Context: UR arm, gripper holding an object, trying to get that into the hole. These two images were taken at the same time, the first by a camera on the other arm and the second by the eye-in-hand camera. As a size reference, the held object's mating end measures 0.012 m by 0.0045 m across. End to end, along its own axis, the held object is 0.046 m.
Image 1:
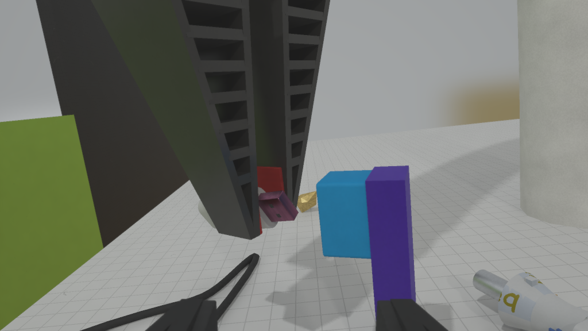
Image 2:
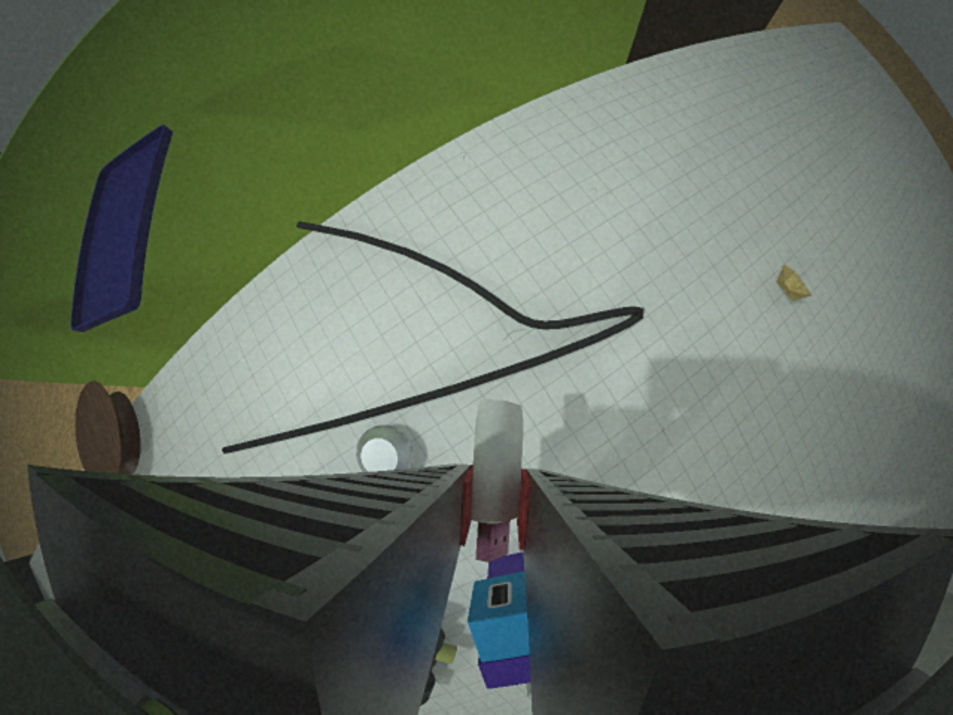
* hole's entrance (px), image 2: (499, 594)

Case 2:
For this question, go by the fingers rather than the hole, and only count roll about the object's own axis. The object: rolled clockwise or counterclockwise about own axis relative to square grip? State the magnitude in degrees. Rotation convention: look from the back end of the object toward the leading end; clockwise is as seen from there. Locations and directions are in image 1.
28 deg clockwise
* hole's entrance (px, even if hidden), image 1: (326, 212)
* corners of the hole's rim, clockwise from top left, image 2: (492, 586), (507, 583), (507, 603), (491, 606)
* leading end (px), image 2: (492, 557)

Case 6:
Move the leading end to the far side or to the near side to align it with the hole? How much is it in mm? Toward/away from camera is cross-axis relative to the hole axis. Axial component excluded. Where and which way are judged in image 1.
0 mm

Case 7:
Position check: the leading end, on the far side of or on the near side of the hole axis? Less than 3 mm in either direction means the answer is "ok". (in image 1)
ok

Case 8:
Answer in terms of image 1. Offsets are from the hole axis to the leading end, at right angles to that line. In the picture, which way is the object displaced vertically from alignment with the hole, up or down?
Up

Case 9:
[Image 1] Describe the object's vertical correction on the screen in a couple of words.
Move it down
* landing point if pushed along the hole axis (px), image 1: (326, 205)
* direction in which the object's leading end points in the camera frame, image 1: [0.77, -0.14, -0.62]

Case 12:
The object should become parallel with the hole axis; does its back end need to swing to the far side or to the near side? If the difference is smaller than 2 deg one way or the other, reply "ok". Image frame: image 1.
near side

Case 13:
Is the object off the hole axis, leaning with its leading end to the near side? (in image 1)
yes
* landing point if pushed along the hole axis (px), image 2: (503, 597)

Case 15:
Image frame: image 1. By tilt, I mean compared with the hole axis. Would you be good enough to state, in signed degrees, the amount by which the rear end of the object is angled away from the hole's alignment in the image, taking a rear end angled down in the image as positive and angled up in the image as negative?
+4°

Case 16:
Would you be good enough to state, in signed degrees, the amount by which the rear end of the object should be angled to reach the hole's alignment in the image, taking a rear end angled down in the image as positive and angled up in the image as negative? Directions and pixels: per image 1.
-4°
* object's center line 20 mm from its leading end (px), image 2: (496, 492)

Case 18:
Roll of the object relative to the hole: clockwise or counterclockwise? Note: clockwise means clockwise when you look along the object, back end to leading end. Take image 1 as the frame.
clockwise
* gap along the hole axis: 15 mm
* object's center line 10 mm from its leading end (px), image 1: (269, 207)
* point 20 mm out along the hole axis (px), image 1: (275, 211)
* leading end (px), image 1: (288, 205)
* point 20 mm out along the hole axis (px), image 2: (484, 539)

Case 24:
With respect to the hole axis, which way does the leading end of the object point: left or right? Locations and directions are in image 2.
left
